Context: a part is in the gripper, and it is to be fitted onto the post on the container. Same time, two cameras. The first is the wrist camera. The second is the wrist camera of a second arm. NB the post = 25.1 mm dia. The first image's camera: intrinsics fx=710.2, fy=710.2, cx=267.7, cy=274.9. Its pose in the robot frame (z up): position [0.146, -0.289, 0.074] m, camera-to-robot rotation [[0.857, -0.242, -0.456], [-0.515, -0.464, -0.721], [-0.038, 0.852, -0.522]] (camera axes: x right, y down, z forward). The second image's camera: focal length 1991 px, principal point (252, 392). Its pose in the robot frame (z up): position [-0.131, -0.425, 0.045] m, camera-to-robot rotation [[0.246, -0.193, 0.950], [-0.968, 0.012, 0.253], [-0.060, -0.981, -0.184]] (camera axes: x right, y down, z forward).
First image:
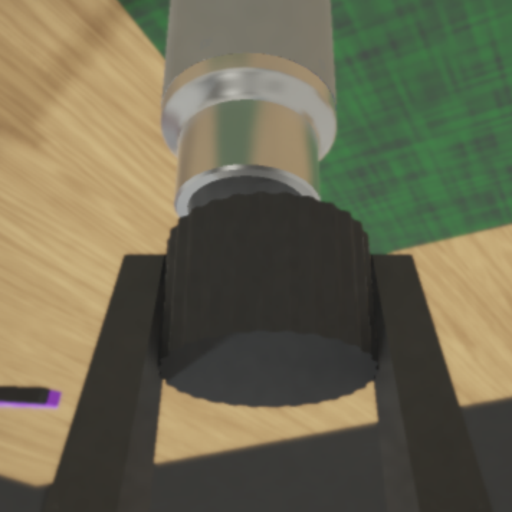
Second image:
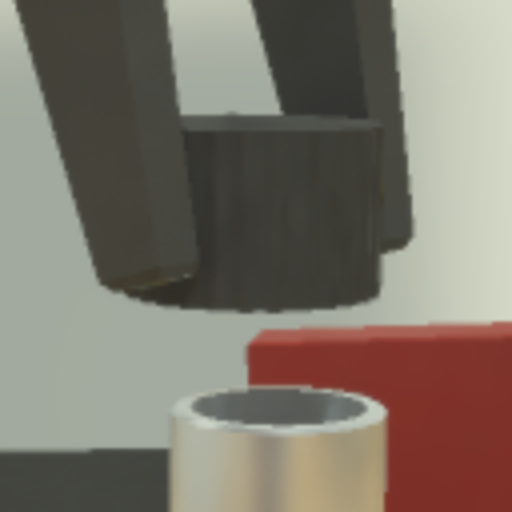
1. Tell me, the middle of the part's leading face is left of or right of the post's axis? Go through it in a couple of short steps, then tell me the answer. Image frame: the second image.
Leading end at (251, 292), post at (278, 406)
Gap along the axis ≈ 12.2 mm
Pushed straight on, it lands at (250, 392)
Its miss has a component of 28.4 px left
Scale that way ≈ 8.44 px/mm
Offset = 28.4 / 8.44 = 3.4 mm
=> Left
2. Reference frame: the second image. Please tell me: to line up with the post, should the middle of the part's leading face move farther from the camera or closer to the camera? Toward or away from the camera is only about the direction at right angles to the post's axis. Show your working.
The second image: leading end at (251, 292), post at (278, 406)
The first image: leading end at (268, 248), post at (247, 211)
Let g be the gap along the axis, d the offset away from the second image's camera, and s the offset to the right in the second image
s ≈ -3.4 mm
In the second image it looks 13.7 mm out along the axis: 0.98 g + 0.21 d = 13.7
In the first image it looks 3.2 mm across the axis (right is positive): 0.68 d + 0.73 s = 3.2
Solving: g = 12.2 mm, d = 8.4 mm
=> Closer
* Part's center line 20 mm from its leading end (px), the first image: (268, 372)
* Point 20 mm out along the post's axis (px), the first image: (245, 317)
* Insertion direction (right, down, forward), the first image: [0.00, -0.88, 0.47]
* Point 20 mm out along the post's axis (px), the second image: (281, 236)
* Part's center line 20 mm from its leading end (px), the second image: (253, 124)
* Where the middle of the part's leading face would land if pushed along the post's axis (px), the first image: (268, 183)
